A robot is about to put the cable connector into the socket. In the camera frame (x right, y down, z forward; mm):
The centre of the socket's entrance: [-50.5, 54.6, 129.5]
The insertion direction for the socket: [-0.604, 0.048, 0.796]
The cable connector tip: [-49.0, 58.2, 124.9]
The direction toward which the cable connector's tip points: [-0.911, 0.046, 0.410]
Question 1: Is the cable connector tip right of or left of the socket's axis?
left
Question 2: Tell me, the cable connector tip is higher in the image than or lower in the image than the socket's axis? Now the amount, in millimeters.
lower, 4 mm
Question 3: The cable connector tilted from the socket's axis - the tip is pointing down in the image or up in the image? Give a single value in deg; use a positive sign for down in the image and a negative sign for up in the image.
1.2
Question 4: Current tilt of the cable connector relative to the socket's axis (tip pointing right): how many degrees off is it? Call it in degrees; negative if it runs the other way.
-28.5
